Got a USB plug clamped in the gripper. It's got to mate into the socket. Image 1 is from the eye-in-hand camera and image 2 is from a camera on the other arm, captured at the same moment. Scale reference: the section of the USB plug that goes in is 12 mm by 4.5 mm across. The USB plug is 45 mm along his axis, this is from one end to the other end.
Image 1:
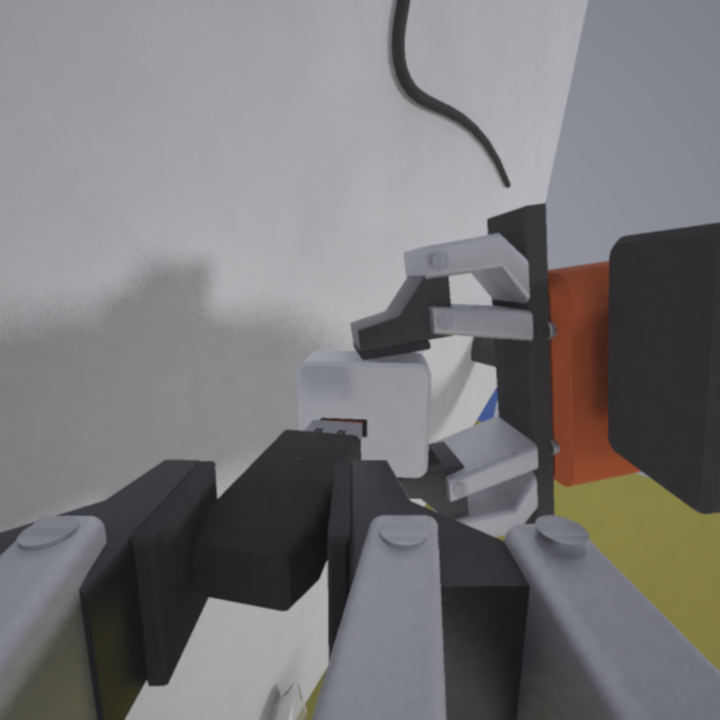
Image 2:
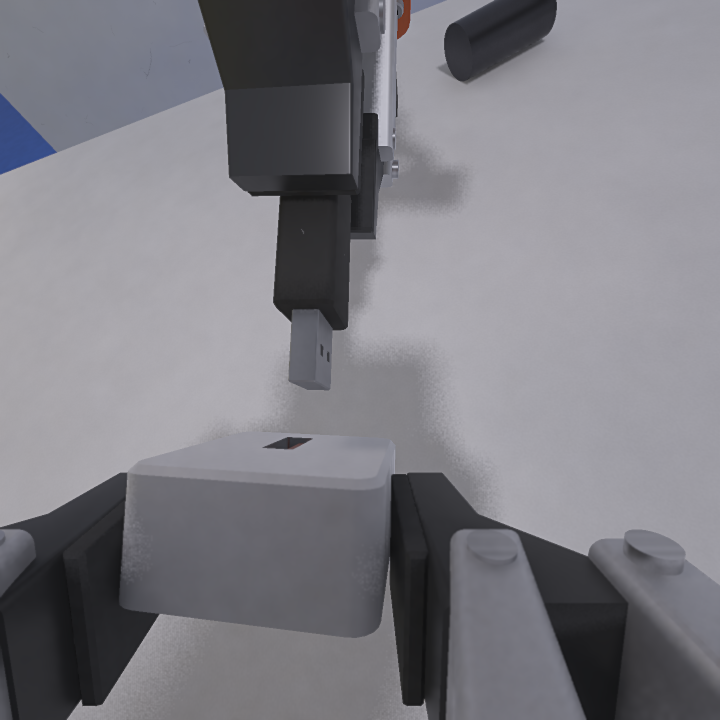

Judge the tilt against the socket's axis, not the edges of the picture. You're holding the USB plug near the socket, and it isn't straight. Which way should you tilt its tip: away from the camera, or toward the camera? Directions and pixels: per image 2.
away

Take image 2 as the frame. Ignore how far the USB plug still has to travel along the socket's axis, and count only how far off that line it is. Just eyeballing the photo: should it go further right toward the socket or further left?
It should go further left.

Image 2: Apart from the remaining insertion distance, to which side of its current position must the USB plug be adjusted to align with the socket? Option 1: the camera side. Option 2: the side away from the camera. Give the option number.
2

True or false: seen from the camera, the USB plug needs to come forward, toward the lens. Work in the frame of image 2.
False

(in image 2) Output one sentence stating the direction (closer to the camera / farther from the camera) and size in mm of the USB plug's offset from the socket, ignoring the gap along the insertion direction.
The USB plug is 0.7 mm closer to the camera.
